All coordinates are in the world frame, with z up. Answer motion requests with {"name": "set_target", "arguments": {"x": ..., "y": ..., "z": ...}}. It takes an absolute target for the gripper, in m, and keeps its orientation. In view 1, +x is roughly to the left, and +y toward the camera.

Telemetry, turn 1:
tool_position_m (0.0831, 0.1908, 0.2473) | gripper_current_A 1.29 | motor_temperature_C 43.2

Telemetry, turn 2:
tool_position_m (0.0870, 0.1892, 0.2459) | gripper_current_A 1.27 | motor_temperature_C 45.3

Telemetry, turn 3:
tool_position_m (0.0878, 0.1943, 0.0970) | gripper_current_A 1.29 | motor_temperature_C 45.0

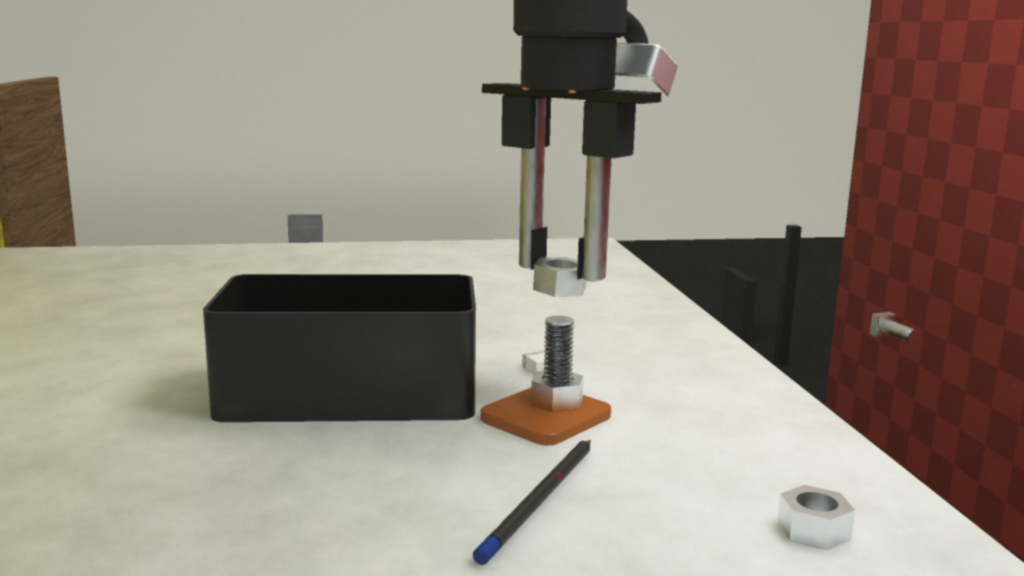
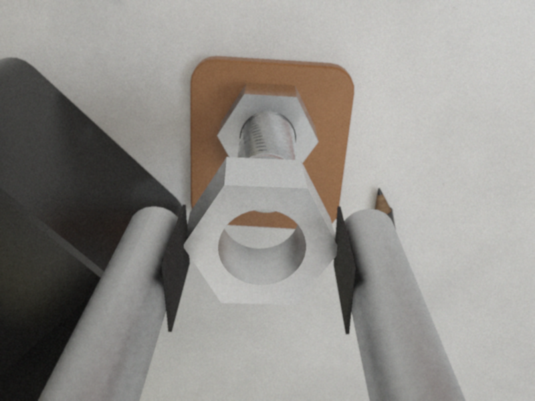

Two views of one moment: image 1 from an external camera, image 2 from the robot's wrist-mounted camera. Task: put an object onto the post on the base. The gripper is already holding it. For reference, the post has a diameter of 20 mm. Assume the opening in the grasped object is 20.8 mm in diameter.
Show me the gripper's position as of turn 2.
(0.0870, 0.1892, 0.2459)

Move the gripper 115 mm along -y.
{"name": "set_target", "arguments": {"x": 0.0878, "y": 0.0793, "z": 0.0970}}
